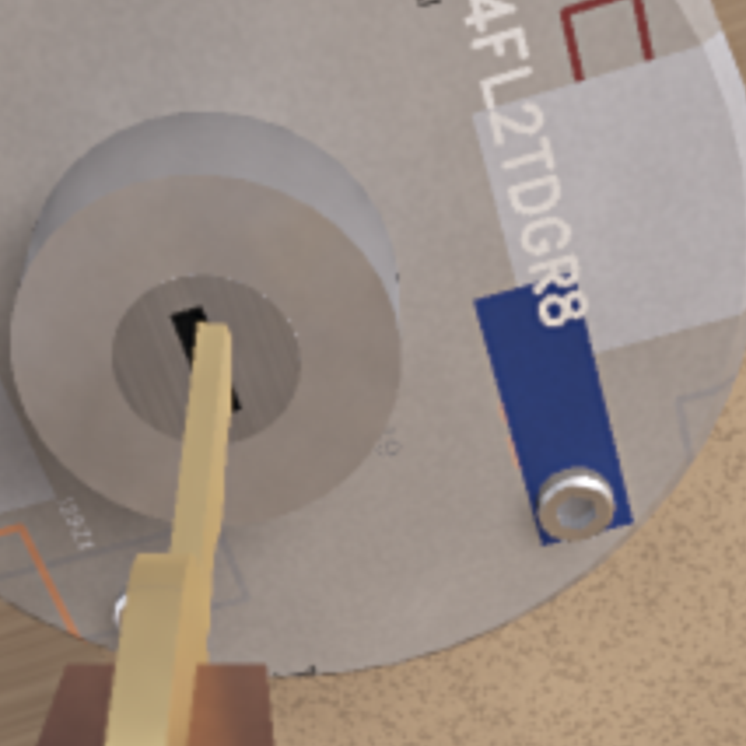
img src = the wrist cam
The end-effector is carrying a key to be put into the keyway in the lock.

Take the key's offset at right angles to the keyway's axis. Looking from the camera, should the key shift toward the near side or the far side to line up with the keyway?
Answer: Far side
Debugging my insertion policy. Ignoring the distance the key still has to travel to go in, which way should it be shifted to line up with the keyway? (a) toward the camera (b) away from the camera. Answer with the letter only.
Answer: b
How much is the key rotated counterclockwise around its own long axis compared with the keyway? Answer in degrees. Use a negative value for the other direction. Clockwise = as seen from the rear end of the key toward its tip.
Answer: -17
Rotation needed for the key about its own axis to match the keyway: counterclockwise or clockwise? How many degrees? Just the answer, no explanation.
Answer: counterclockwise, 17°
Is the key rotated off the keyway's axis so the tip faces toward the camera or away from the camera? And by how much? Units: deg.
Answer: toward, 6°
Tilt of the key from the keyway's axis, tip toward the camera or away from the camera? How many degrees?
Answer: toward, 6°
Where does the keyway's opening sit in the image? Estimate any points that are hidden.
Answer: (206, 362)
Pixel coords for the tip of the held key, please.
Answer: (217, 350)
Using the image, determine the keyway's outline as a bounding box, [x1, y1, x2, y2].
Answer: [169, 305, 242, 417]
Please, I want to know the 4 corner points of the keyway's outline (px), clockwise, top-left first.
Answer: (169, 314), (201, 305), (242, 409), (210, 417)
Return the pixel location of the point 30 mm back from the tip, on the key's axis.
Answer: (186, 641)
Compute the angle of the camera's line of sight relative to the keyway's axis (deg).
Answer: 30°
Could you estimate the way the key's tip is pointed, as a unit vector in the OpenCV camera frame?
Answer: [0.02, -0.75, 0.66]
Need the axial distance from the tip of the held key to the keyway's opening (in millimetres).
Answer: 10 mm
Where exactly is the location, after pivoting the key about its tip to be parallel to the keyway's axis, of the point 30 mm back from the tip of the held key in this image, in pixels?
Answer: (193, 601)
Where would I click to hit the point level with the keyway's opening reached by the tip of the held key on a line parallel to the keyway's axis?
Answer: (224, 285)
